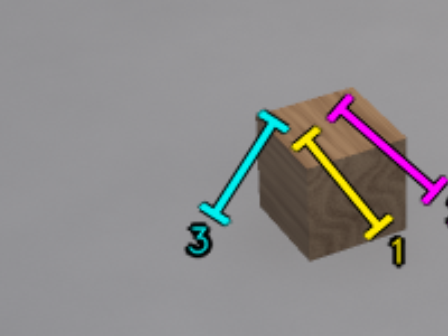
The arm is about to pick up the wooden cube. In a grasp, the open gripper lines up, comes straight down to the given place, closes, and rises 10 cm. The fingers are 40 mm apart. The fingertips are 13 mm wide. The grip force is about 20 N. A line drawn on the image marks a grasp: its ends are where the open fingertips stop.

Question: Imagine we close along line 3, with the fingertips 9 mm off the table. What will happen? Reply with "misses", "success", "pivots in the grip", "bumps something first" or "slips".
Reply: slips
